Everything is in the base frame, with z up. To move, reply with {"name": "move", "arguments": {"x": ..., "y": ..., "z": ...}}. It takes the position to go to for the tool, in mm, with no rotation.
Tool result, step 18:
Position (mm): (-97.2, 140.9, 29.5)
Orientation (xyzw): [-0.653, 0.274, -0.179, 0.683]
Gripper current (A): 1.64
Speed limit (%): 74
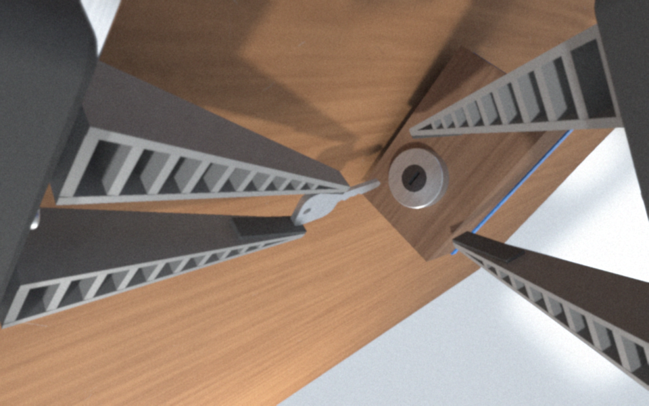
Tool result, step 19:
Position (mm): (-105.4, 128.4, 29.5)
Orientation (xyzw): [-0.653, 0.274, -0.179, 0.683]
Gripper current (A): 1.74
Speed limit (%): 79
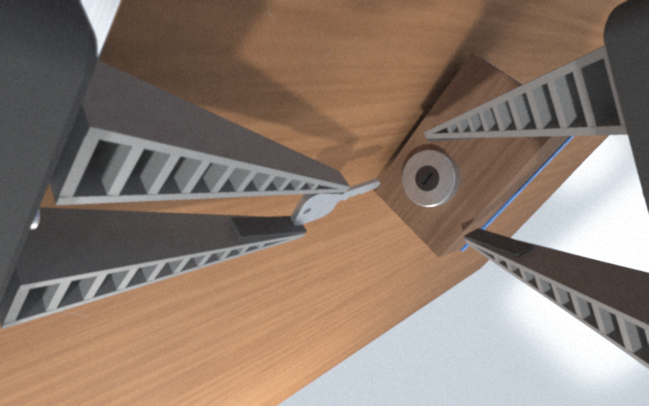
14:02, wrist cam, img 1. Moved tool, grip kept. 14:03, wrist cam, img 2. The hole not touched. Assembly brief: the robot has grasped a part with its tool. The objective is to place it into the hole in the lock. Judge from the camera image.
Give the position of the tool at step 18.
(-97.2, 140.9, 29.5)
